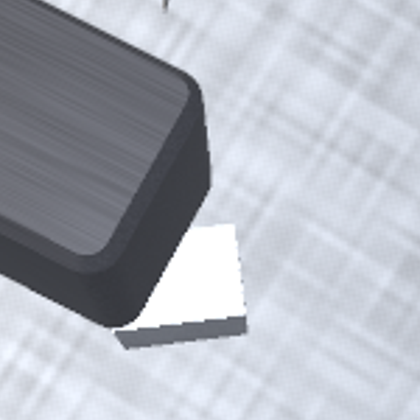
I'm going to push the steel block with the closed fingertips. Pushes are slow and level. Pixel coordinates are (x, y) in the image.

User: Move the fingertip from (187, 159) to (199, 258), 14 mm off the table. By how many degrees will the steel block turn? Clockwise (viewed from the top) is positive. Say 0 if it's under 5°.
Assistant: 34
